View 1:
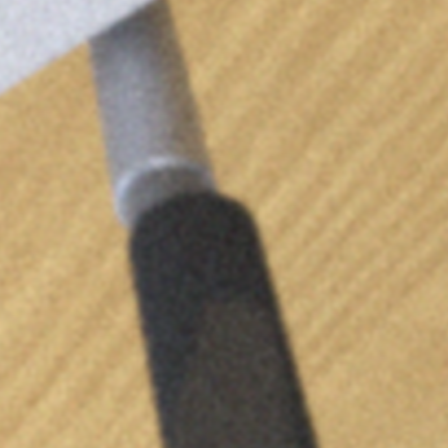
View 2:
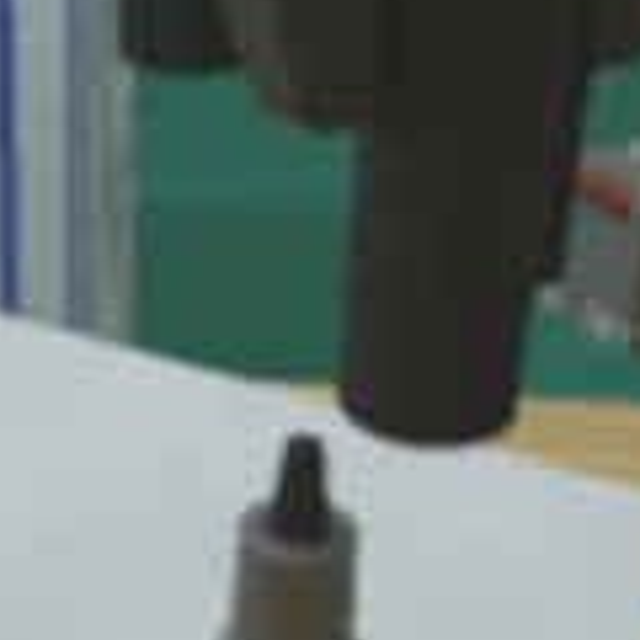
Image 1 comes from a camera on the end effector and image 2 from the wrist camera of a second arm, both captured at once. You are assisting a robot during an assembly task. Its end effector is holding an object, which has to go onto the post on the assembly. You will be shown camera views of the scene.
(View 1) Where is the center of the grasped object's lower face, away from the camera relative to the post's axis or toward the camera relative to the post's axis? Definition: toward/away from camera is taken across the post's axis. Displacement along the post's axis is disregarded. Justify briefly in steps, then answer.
View 1: leading end at (192, 240), post at (191, 316)
View 2: leading end at (426, 406), post at (304, 443)
Let g be the gap along the axis, d the offset away from view 1's camera, and s the offset to the right in view 1
s ≈ 1.9 mm
In view 1 it looks -7.9 mm out along the axis: 0.71 g + 0.71 d - 0.01 s = -7.9
In view 2 it looks 3.7 mm out along the axis: 0.86 g - 0.37 d - 0.37 s = 3.7
Solving: g = 0.2 mm, d = -11.3 mm
=> toward
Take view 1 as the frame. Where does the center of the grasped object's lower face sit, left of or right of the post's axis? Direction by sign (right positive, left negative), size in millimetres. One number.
+1.9
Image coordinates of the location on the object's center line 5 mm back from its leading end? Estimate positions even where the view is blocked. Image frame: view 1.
(199, 272)
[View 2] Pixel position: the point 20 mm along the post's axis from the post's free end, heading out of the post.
(322, 210)
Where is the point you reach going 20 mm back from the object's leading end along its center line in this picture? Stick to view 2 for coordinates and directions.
(449, 177)
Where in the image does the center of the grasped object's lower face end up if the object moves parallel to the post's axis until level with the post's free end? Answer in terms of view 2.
(426, 408)
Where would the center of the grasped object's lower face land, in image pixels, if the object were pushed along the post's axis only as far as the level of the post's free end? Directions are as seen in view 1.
(192, 238)
